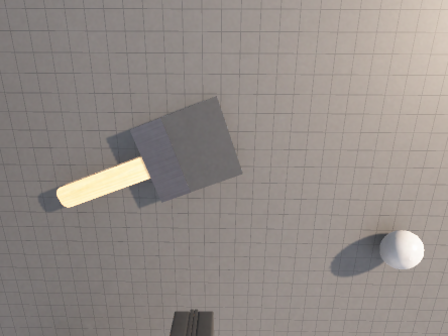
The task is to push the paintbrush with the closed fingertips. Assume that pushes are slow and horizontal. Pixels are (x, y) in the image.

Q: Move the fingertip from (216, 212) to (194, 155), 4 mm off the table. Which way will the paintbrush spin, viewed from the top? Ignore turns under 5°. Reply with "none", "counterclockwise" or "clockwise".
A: counterclockwise
